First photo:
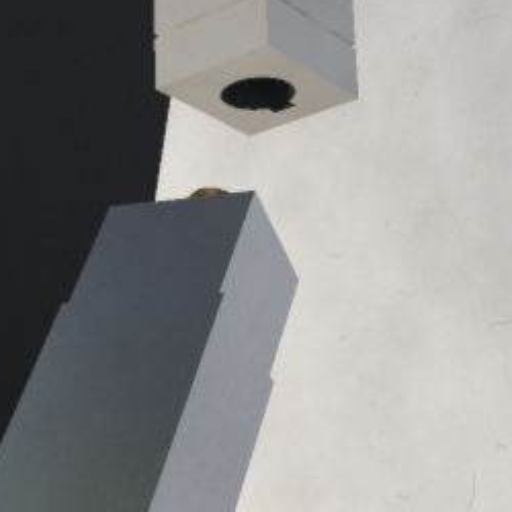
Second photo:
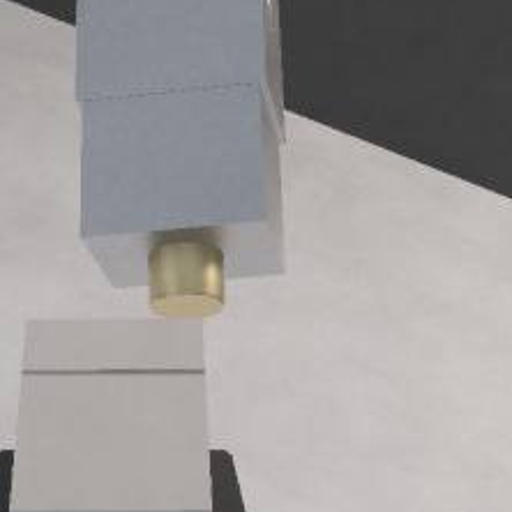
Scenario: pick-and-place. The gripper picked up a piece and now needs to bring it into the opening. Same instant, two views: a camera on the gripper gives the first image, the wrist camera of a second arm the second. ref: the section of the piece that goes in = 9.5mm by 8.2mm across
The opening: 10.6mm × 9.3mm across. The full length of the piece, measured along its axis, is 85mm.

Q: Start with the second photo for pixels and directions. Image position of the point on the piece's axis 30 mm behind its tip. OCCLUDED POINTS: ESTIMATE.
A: (182, 61)
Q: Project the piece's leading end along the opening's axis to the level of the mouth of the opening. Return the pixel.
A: (190, 396)
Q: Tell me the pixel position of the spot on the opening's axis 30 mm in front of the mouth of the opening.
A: (118, 203)
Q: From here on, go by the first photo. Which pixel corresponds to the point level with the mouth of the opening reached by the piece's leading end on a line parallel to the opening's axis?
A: (214, 113)
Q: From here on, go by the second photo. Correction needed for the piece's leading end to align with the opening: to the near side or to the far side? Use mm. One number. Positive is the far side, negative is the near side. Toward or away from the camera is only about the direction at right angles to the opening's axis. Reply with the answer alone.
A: -1
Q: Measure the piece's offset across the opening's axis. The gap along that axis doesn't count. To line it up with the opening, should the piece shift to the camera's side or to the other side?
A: the camera's side
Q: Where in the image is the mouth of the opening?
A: (115, 391)
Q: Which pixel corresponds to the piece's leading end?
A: (186, 307)
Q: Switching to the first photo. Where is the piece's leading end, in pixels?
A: (216, 209)
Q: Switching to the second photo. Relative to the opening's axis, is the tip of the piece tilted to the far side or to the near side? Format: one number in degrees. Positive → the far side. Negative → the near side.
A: 28
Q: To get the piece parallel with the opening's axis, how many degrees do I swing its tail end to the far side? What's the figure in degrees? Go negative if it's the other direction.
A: 28
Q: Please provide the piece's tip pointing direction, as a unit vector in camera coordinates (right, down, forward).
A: [0.01, 0.90, -0.45]
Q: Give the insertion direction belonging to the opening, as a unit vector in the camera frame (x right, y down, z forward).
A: [0.00, 0.58, -0.81]
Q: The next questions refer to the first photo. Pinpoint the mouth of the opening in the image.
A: (258, 93)
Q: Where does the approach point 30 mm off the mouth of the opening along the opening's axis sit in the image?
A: (266, 326)
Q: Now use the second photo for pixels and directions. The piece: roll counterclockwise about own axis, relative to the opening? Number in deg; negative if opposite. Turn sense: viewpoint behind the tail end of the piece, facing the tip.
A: -12
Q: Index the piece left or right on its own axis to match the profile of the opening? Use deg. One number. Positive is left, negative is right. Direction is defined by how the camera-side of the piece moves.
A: -12
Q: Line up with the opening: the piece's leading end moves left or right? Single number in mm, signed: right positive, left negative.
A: -7
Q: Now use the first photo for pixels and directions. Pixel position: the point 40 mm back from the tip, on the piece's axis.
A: (120, 470)
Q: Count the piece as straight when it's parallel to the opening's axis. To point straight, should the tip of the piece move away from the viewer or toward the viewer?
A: toward
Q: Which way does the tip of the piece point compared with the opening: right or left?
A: Right
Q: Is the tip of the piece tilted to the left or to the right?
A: The tip is tilted to the right.
